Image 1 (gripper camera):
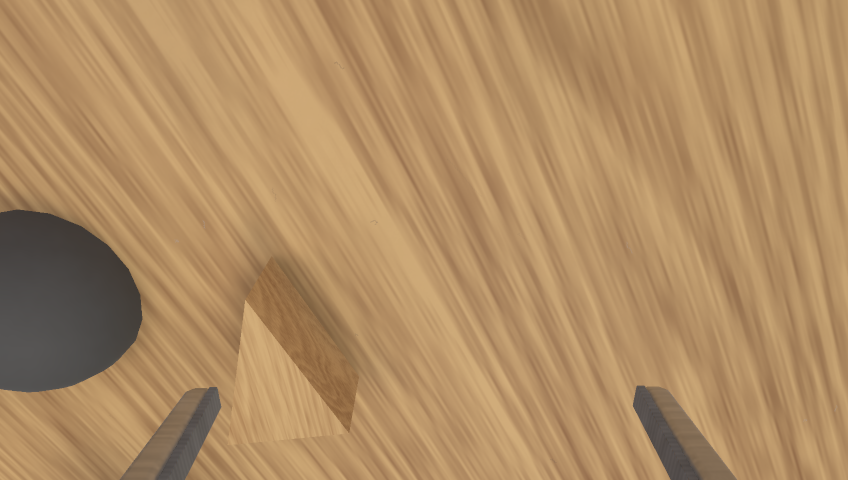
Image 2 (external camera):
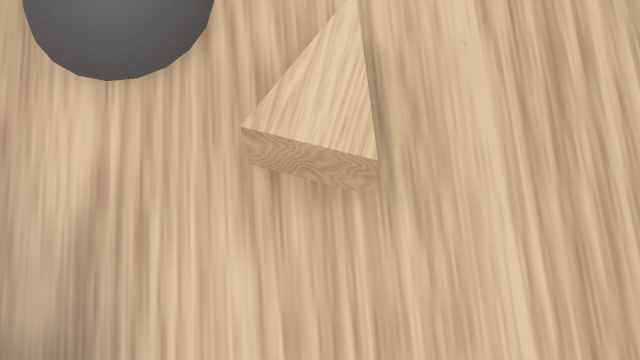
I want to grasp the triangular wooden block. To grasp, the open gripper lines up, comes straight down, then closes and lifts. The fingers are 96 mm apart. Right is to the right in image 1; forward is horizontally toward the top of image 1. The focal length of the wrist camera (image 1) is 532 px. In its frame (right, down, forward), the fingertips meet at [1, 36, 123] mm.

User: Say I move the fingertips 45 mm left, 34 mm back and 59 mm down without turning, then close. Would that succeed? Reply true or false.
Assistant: true
